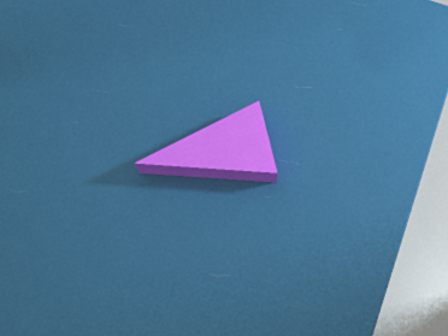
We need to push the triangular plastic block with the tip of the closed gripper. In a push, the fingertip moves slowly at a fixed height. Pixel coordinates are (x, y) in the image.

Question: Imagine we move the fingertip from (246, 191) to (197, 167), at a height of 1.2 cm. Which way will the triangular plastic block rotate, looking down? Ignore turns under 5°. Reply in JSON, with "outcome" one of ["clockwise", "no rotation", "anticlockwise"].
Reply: {"outcome": "clockwise"}
